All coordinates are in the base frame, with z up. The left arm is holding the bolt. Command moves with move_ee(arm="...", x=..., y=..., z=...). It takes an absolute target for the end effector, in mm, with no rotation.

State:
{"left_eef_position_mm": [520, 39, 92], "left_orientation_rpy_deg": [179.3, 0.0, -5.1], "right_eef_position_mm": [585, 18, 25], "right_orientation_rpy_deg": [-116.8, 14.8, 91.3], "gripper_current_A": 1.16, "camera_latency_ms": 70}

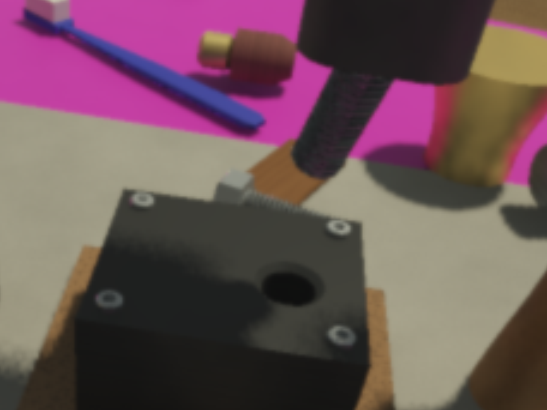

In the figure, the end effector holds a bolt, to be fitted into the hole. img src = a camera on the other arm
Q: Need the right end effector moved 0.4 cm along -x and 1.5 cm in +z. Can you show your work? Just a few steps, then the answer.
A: Now at [585, 18, 25]
Move by [-4, 0, 15]
x: 585 - 4 = 581
y: 18 + 0 = 18
z: 25 + 15 = 40
So: move_ee(arm="right", x=581, y=18, z=40)
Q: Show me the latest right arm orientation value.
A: [-116.8, 14.8, 91.3]
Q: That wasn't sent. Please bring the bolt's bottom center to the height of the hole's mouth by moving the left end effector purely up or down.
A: move_ee(arm="left", x=520, y=39, z=64)
